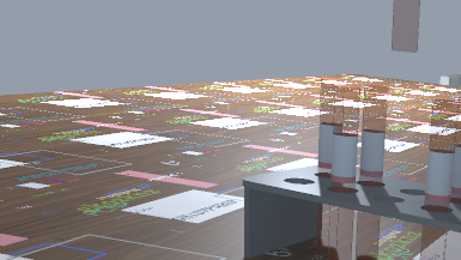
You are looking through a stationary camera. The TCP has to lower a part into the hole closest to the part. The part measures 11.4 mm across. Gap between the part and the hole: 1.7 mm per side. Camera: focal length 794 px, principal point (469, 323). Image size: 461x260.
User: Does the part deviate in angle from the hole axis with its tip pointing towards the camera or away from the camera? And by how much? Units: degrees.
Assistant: Towards, 2 deg
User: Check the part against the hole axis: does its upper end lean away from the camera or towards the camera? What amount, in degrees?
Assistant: Away, 2 deg
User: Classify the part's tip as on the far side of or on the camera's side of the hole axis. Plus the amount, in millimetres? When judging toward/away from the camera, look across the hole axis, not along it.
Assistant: Unclear from this view: probably between 0 mm and 12 mm to the far side. A closer look or another angle would help.
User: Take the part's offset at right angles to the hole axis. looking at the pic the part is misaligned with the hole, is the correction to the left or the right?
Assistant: to the left
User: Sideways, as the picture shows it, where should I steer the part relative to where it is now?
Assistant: Further left
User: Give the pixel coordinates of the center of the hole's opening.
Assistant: (388, 199)
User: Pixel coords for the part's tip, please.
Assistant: (404, 51)
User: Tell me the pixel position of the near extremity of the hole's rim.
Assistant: (388, 202)
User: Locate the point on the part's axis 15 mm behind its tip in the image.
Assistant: (406, 14)
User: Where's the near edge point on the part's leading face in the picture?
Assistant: (404, 51)
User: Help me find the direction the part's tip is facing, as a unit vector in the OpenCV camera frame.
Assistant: [-0.08, 0.95, 0.31]
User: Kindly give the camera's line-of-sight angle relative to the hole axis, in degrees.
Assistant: 78 deg
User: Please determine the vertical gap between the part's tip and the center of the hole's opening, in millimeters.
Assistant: 65 mm
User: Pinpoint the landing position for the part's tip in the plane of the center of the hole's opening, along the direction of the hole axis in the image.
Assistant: (394, 198)
